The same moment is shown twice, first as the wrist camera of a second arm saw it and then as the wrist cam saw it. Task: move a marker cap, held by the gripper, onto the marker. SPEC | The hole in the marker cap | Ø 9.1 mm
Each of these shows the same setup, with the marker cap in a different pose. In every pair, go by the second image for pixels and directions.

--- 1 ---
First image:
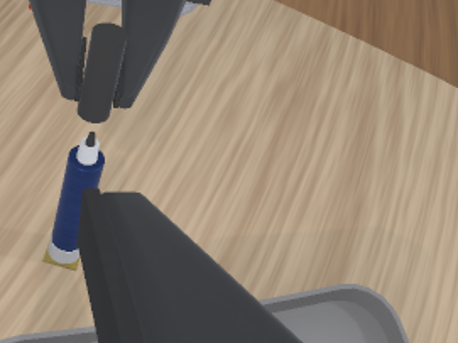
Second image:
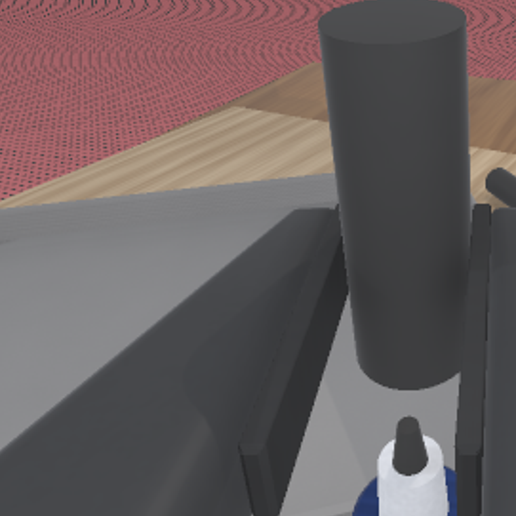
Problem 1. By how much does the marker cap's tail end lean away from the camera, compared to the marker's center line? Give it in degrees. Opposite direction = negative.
-2

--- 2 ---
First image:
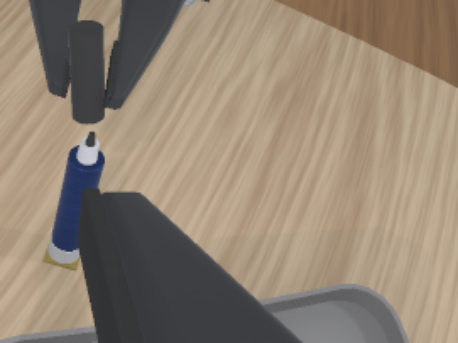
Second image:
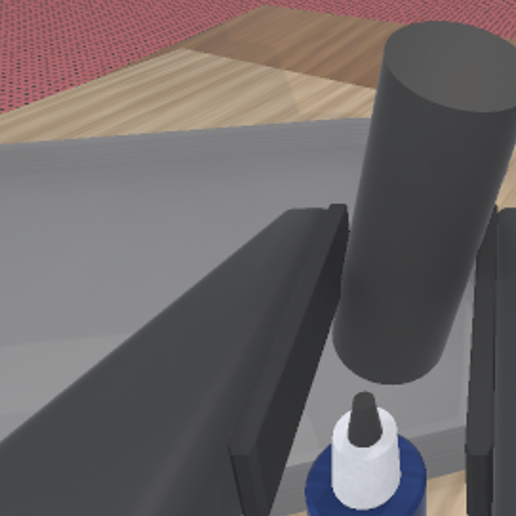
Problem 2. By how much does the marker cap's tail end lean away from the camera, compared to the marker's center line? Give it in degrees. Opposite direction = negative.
-11

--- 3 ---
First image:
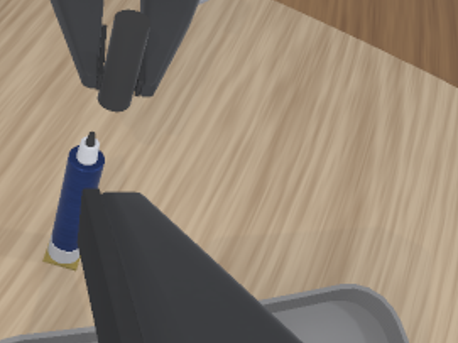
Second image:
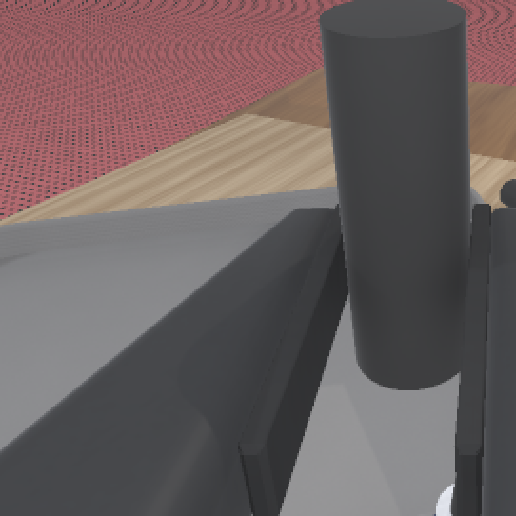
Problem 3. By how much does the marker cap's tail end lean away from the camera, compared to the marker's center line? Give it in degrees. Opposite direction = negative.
-1

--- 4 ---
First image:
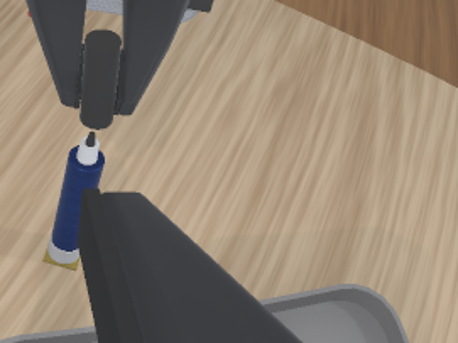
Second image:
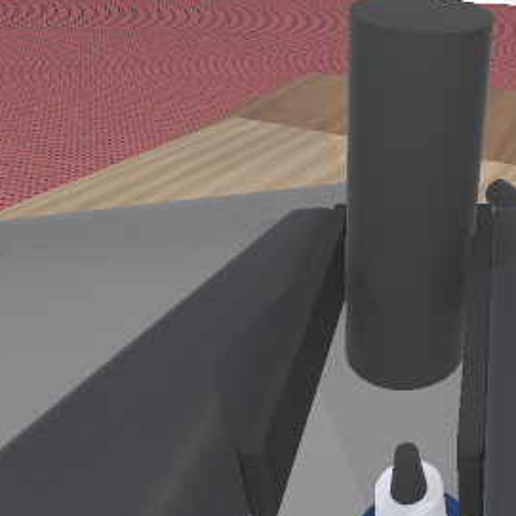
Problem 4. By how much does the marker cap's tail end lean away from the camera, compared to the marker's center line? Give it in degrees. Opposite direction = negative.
-1
